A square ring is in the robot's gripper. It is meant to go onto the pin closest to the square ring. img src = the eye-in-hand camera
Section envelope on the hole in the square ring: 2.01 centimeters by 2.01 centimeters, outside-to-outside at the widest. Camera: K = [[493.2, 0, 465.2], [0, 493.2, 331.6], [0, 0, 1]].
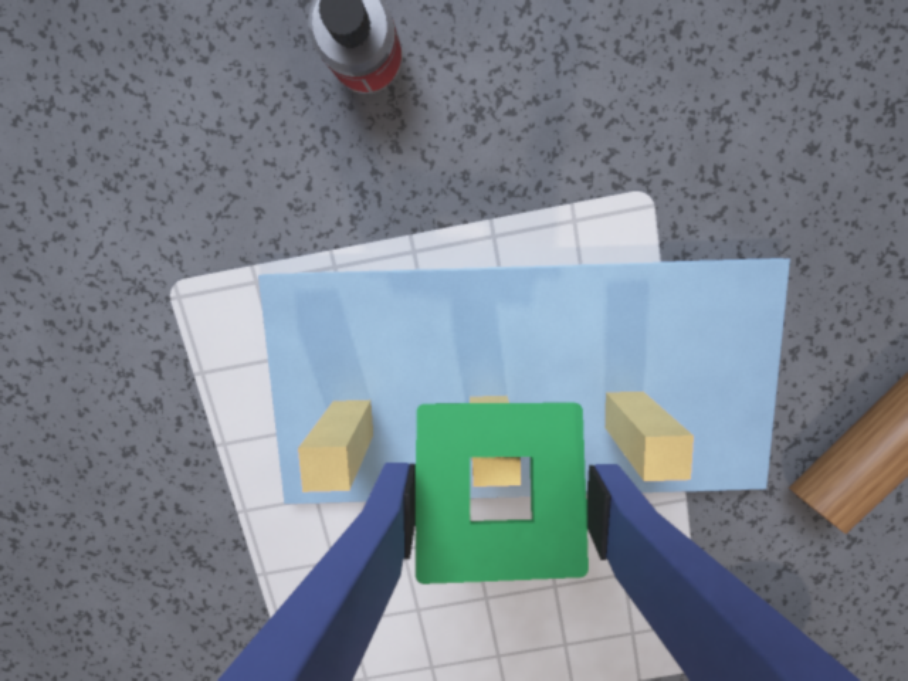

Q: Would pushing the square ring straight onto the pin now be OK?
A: Not yet. Swing the square ring's tail end 8 degrees left and 18 degrees farther from the camera, pivoting on its leading end. Twist it 2 degrees counterclockwise, as seen from its tail end. Then guide it straight on.
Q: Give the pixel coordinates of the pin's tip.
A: (496, 464)
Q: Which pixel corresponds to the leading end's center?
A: (499, 487)
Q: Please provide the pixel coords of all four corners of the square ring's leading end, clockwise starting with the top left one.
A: (416, 403), (578, 402), (584, 572), (415, 579)
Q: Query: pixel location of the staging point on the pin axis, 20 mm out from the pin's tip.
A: (501, 493)
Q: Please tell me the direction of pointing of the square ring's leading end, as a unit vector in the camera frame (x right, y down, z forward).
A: [-0.10, 0.13, 0.99]
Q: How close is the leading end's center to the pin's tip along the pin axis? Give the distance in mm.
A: 17.9 mm
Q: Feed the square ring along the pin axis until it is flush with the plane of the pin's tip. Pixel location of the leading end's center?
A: (495, 461)
